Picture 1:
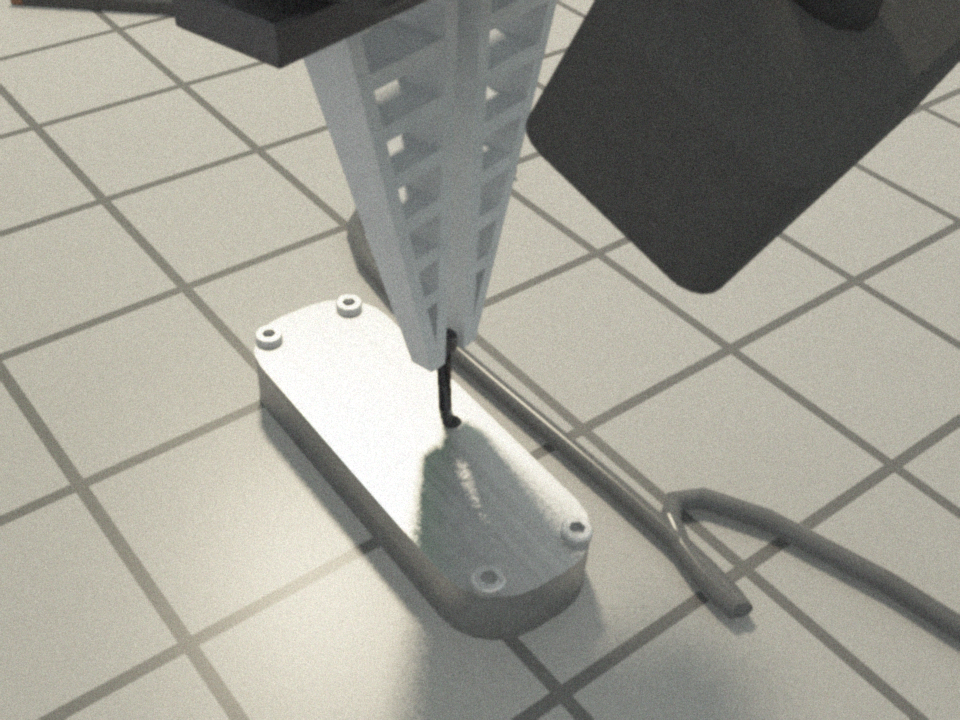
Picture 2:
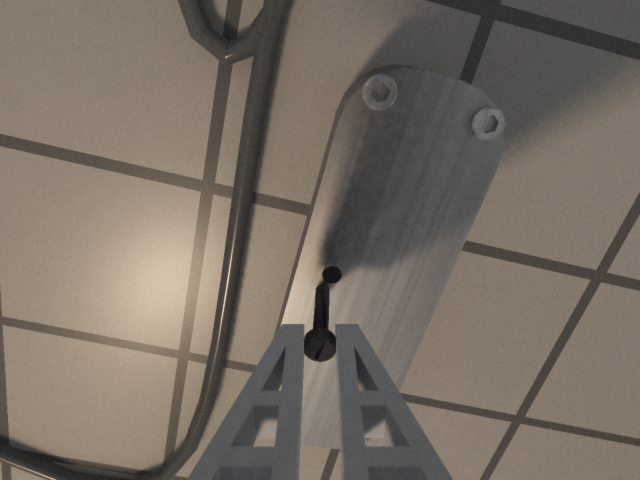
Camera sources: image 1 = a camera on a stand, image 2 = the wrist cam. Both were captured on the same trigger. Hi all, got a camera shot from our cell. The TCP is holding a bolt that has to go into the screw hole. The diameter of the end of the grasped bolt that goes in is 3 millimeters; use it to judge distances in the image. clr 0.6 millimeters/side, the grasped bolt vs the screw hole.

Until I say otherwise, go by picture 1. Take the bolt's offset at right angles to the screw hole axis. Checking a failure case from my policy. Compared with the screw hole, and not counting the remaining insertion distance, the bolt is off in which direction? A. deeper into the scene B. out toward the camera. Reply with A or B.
A
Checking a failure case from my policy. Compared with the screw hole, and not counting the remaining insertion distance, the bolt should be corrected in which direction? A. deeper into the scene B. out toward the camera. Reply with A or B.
B
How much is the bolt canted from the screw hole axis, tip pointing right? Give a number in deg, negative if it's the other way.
+3.0
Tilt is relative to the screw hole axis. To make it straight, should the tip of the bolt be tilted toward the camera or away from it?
The tip should be tilted 4.6° away from the camera.
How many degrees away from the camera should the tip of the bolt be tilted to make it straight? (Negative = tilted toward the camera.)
4.6°
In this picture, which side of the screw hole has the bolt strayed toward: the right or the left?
It has strayed toward the left.
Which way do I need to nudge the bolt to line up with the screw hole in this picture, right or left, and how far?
Right, 1.4 mm
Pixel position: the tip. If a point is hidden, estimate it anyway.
(445, 408)
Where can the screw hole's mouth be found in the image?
(451, 421)
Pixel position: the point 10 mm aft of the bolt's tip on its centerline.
(443, 368)
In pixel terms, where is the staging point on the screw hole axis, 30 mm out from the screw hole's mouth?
(455, 304)
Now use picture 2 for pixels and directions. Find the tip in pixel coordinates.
(322, 289)
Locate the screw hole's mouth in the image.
(331, 275)
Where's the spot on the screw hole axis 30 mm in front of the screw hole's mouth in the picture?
(336, 373)
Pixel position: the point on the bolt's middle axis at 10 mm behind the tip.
(321, 320)
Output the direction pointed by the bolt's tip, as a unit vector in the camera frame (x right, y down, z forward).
[0.03, -0.49, 0.87]
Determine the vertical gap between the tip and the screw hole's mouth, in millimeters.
0.3
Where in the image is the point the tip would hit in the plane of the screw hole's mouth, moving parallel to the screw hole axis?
(322, 288)
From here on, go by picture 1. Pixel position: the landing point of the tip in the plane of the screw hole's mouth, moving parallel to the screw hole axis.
(445, 409)
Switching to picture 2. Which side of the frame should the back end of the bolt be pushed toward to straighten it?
Right
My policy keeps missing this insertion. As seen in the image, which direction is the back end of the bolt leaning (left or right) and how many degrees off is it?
Left, 1.9 degrees
